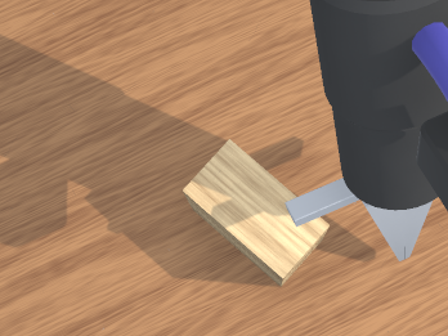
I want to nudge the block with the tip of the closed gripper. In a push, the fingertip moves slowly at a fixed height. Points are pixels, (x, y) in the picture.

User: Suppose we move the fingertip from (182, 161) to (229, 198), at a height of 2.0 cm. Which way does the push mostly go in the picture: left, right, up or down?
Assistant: right

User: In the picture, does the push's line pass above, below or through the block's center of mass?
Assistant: Through it

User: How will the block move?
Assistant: It slides along with almost no turn.
